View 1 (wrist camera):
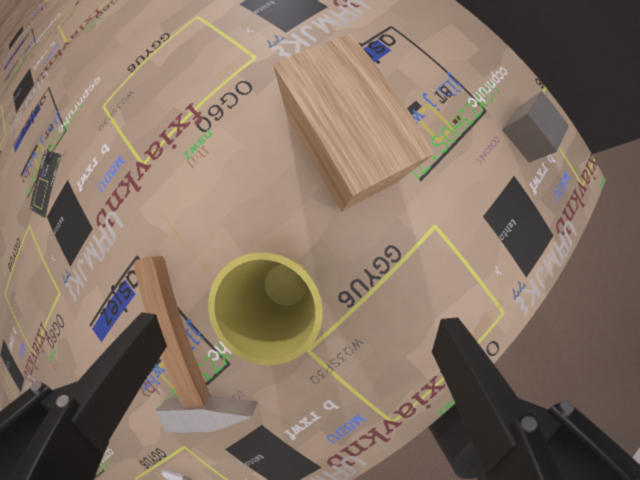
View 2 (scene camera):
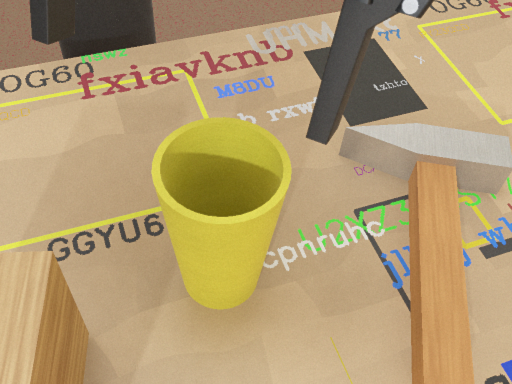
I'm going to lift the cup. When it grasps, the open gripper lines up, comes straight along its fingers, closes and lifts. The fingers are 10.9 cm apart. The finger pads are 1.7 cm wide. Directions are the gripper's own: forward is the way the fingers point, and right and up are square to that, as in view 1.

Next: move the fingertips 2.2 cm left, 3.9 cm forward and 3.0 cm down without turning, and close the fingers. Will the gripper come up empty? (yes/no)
no
